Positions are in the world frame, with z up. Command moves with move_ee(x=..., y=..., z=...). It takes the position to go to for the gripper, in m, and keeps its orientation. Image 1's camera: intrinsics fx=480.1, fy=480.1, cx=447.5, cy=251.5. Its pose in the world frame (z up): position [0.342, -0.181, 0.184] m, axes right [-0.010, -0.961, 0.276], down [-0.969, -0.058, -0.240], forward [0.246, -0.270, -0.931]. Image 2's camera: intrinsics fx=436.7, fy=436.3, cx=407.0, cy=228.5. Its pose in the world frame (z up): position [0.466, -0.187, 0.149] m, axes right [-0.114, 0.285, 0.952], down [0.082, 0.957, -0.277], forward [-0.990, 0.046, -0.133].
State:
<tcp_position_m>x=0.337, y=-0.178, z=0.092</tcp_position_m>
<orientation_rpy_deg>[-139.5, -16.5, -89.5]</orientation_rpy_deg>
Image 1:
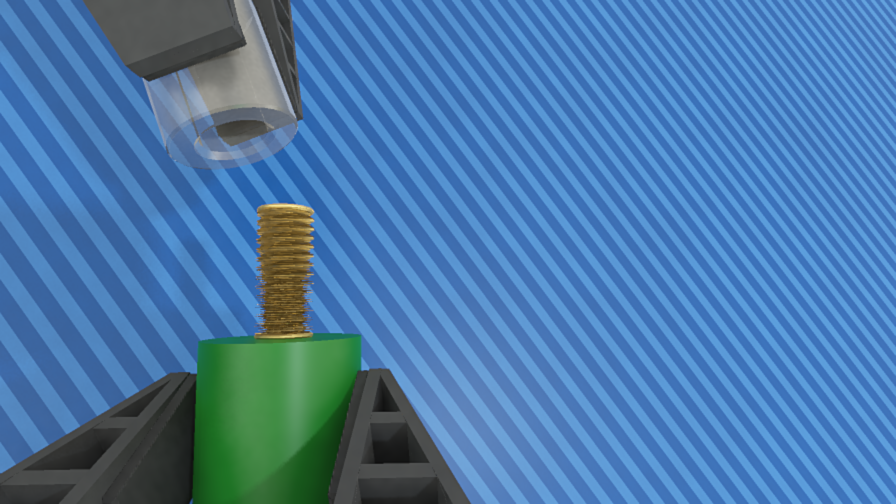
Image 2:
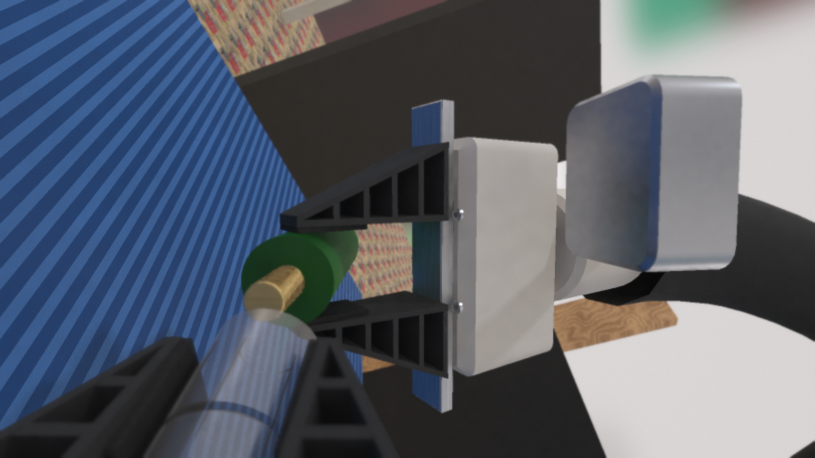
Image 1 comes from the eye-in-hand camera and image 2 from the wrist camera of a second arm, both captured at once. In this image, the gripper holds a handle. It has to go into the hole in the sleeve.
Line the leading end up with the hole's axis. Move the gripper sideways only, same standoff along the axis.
move_ee(x=0.335, y=-0.174, z=0.096)
